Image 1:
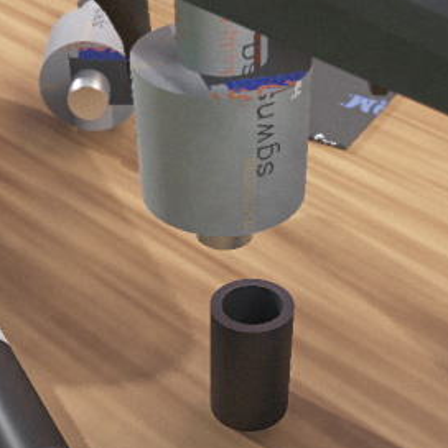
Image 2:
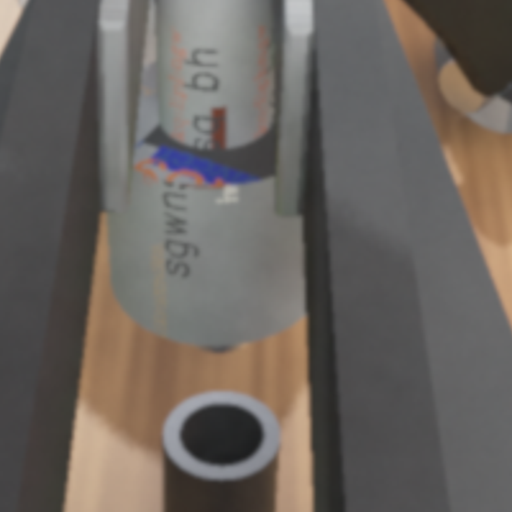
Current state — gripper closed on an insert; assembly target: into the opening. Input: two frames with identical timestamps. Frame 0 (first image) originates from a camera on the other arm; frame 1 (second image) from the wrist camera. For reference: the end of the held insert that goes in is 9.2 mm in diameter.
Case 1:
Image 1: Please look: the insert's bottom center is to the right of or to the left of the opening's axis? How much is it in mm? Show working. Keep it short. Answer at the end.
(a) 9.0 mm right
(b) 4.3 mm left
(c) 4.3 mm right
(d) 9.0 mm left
Bottom at (225, 232), opening at (252, 304)
Gap along the axis ≈ 11.4 mm
Pushed straight in, it lands at (224, 291)
Its miss has a component of 28.0 px left
Scale that way ≈ 6.47 px/mm
Offset = 28.0 / 6.47 = 4.3 mm
=> b
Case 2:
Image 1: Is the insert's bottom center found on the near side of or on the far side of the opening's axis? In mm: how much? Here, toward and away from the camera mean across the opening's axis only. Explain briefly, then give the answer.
Image 1: bottom at (225, 232), opening at (252, 304)
Image 2: bottom at (220, 324), opening at (222, 434)
Let g be the gap along the axis, d the offset away from image 1's camera, and s the offset to the right in image 1
s ≈ -4.3 mm
In image 1 it looks 10.7 mm out along the axis: 0.77 g + 0.64 d + 0.01 s = 10.7
In image 2 it looks -0.6 mm across the axis (right is positive): 0.74 d + 0.68 s = -0.6
Solving: g = 11.3 mm, d = 3.1 mm
=> 3.1 mm to the far side
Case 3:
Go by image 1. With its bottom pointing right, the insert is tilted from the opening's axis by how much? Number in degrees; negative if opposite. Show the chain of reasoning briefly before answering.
Bottom at (225, 232)
30 mm back along its center line: (221, 46)
If it were straight, that would be at (226, 43)
The difference has a component of 4.3 px left
At about 7.84 px/mm, that's 4.3 / 7.84 = 0.5 mm
Its back end leans asin(0.5 / 30) = 1° that way, so its bottom points right
=> 1
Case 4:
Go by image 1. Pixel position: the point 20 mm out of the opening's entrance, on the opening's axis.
(255, 195)
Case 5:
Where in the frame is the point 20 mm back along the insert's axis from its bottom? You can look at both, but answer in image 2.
(217, 182)
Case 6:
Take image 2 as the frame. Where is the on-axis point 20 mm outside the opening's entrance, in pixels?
(226, 298)
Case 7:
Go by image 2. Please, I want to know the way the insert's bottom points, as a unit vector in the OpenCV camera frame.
[-0.03, 0.84, 0.54]
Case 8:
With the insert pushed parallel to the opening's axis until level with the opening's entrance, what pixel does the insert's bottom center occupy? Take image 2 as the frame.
(217, 399)
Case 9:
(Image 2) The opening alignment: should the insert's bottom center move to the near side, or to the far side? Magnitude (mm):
5.3 mm to the near side
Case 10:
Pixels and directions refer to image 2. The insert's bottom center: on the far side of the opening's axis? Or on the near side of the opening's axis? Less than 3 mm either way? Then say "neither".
Far side
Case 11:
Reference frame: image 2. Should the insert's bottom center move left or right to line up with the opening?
Right
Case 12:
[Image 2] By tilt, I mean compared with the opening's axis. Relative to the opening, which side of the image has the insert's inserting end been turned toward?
Right
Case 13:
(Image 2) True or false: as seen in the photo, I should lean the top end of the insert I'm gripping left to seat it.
False
